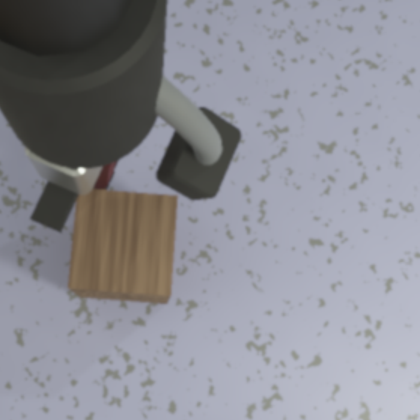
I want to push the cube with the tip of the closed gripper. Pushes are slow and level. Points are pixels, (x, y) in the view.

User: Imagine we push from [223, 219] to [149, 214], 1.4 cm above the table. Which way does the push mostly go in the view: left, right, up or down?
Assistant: left

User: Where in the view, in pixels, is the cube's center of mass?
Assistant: [125, 250]

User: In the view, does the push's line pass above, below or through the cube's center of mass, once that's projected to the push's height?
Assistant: Above it

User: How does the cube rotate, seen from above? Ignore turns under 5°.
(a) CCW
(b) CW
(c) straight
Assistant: a
